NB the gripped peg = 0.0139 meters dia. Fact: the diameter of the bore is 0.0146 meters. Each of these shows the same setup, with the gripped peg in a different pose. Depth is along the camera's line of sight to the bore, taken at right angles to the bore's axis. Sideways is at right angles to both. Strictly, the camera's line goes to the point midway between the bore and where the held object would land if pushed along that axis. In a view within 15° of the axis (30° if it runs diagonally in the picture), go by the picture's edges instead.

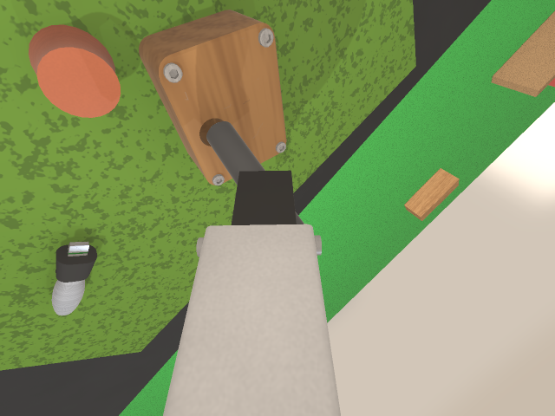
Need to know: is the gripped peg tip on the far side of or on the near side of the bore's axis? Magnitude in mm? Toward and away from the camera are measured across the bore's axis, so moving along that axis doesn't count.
0.7 mm to the near side
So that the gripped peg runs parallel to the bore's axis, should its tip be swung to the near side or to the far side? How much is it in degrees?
15° to the far side
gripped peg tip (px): [218, 130]
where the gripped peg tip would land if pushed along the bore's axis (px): [216, 128]
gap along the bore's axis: 2.2 mm

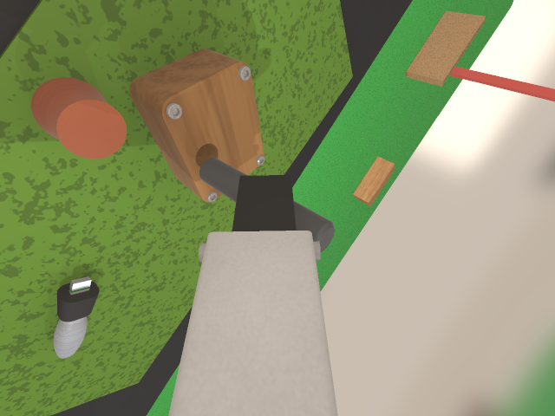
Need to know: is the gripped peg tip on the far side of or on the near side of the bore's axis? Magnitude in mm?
2.9 mm to the near side
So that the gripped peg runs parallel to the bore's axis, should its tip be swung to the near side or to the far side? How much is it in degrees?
4° to the near side
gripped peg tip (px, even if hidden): [209, 169]
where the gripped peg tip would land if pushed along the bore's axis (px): [198, 161]
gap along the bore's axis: 9.6 mm

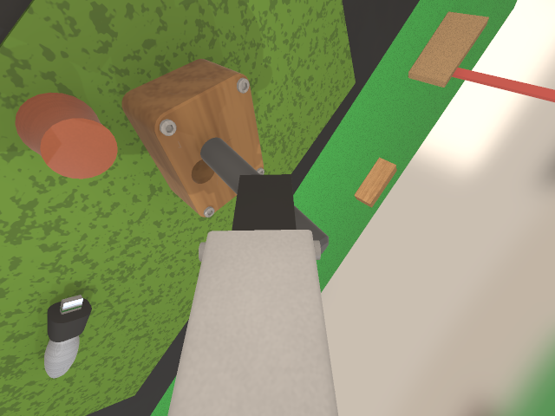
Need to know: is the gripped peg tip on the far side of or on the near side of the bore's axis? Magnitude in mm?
7.2 mm to the near side
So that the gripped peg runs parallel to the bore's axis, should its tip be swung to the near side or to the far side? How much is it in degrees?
4° to the far side
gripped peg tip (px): [211, 148]
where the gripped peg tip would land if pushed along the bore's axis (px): [208, 146]
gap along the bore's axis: 2.4 mm
